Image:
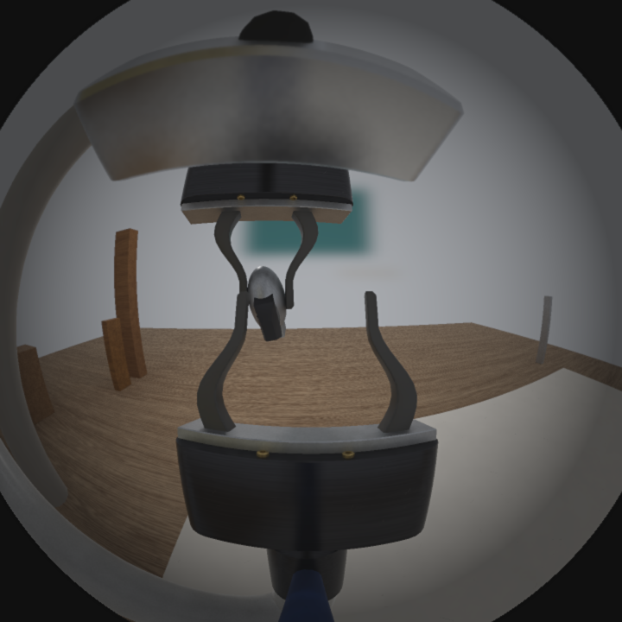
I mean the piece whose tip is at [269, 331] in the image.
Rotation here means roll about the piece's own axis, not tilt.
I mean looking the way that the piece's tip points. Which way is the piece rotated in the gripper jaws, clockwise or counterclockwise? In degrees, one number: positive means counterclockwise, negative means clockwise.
-12
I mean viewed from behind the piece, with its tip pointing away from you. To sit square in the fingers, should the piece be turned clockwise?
No
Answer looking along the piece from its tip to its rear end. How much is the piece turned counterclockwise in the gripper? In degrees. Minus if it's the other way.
12
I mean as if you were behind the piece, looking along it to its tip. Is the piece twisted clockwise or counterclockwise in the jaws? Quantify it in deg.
12 deg clockwise
